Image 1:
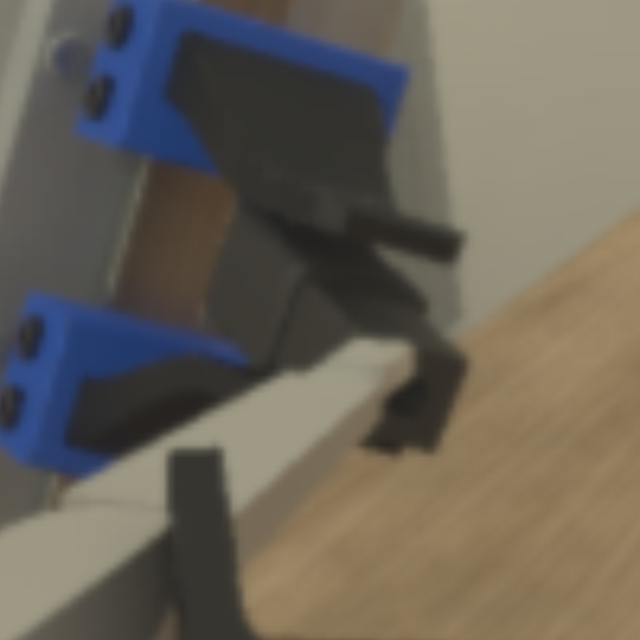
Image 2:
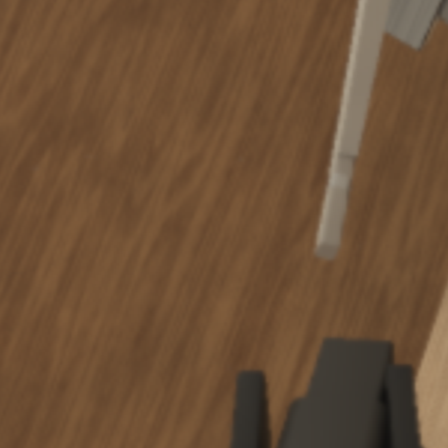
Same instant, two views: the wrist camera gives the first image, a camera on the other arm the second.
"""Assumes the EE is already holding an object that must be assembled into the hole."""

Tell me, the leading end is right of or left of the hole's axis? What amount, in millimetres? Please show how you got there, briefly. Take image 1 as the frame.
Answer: Leading end at [382, 358], hole at [396, 393]
Gap along the axis ≈ 15.9 mm
Pushed straight in, it lands at [323, 297]
Its miss has a component of 76.4 px left
Scale that way ≈ 10.82 px/mm
Offset = 76.4 / 10.82 = 7.1 mm
Final answer: left, 7.1 mm
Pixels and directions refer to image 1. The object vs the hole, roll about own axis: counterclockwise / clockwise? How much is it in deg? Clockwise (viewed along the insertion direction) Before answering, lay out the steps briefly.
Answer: Across its leading end, its midline runs from [381, 376] to [382, 340]
Matched to the hole, that would run from [375, 374] to [388, 342]
So it's rolled about 19° counterclockwise
Final answer: counterclockwise, 19°
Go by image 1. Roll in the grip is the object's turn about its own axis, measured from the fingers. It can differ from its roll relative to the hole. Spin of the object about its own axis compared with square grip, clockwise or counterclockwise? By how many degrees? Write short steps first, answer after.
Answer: Across its leading end, its midline runs from [381, 376] to [382, 340]
Square in the fingers, that would run from [383, 376] to [381, 340]
So it's rolled about 5° clockwise
Final answer: clockwise, 5°
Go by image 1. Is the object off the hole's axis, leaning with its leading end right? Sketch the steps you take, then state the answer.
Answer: Leading end at [382, 358]
50 mm back along its center line: [179, 511]
If it were straight, that would be at [630, 617]
The difference has a component of 410.5 px left
At about 14.78 px/mm, that's 410.5 / 14.78 = 27.8 mm
Its rear end leans asin(27.8 / 50) = 34° that way, so its leading end points right
Final answer: yes
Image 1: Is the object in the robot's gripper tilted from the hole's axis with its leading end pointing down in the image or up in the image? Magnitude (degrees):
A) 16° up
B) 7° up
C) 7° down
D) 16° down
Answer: C
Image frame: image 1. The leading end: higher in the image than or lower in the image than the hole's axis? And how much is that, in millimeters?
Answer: higher, 9.7 mm
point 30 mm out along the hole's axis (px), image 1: [520, 525]
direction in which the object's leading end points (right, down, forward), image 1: [0.35, -0.18, 0.92]
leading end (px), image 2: [326, 251]
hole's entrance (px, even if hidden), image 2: [359, 374]
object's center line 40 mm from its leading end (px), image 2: [370, 21]
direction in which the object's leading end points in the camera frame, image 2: [-0.16, 0.92, -0.37]
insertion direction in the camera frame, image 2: [-0.15, 0.54, -0.83]
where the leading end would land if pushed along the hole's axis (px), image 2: [306, 310]
